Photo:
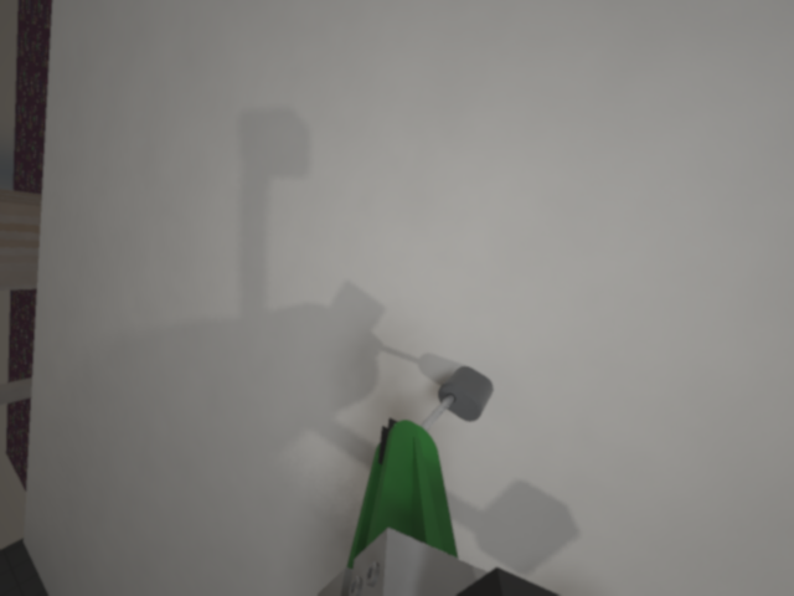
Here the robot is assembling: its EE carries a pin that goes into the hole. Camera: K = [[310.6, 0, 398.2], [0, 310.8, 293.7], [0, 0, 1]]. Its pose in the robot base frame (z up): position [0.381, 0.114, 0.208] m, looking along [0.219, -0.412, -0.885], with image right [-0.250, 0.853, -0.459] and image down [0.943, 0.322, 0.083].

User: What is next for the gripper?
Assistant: It's lined up and straight, so push it straight in.
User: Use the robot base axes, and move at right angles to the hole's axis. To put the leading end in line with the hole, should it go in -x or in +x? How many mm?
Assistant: 0.2 mm +x
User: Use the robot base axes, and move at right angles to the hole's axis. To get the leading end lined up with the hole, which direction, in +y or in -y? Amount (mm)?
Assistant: 0.2 mm -y
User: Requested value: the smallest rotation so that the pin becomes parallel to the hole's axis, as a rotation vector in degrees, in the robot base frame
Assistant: [-1, 1, 0]
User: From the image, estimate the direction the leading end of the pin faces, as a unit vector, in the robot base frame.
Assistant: [0.02, 0.02, -1.00]
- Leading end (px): (450, 398)
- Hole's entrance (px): (450, 398)
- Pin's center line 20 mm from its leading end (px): (438, 411)
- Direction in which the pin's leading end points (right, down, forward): [0.47, -0.06, 0.88]
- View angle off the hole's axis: 29°
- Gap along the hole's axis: 0.2 mm
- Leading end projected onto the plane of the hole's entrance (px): (450, 397)
